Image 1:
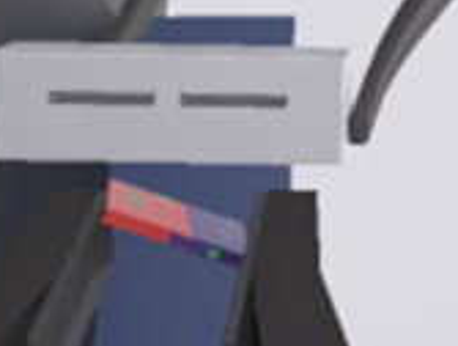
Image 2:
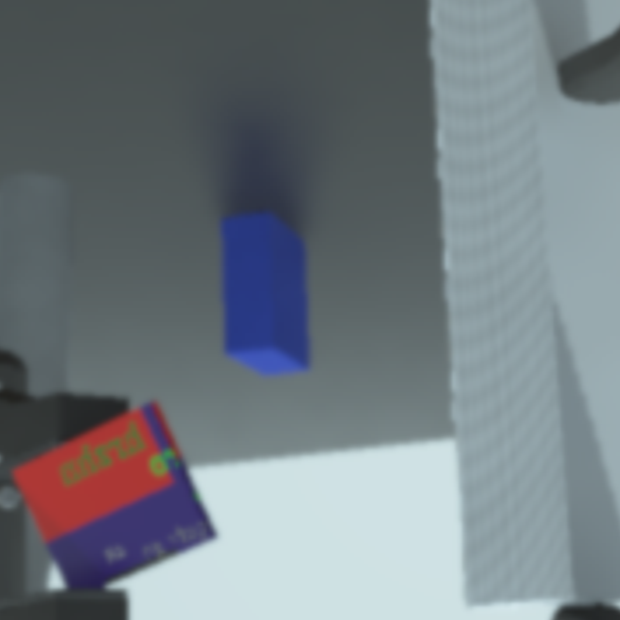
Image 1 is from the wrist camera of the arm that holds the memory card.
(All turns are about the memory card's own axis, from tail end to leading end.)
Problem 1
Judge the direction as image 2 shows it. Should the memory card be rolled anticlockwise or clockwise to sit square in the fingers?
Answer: clockwise
